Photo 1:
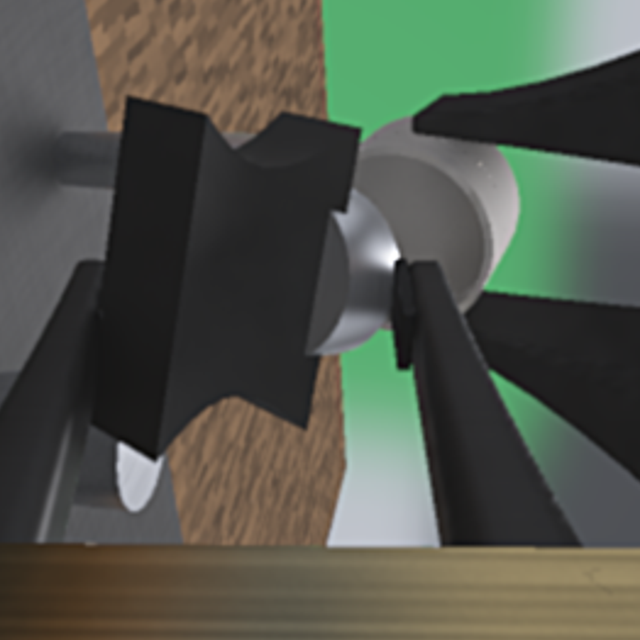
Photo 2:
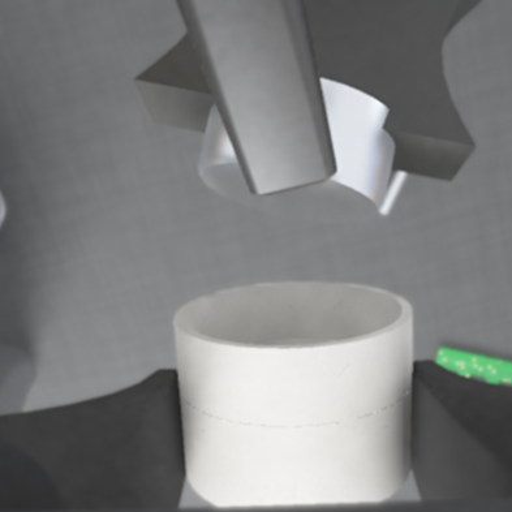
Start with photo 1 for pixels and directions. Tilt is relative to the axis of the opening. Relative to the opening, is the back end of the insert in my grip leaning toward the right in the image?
No
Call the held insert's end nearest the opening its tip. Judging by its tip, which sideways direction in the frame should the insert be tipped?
Left
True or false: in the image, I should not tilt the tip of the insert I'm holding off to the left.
False
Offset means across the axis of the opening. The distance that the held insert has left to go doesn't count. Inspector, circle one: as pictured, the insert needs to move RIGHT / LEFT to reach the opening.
Right
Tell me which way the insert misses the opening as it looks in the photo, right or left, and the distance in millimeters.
Left, 5.5 millimeters
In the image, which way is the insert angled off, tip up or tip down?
Tip down
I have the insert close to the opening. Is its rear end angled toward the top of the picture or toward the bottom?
Top
